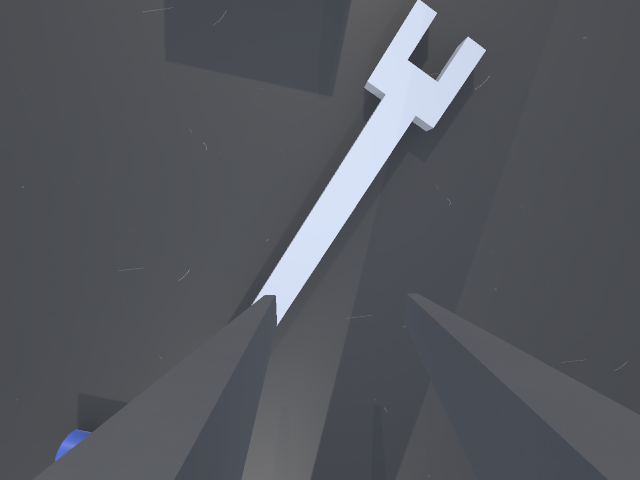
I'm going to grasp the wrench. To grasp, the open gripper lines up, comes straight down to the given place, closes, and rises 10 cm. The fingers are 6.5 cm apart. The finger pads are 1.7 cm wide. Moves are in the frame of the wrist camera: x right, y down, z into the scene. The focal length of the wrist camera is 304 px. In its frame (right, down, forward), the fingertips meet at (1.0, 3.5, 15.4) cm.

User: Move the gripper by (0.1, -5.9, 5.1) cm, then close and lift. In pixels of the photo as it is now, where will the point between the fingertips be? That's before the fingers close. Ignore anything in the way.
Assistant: (336, 204)

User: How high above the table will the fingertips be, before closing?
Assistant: 1.1 cm

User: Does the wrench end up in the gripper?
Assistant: No

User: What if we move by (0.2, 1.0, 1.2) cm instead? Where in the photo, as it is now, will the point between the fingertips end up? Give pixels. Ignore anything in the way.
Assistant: (343, 322)
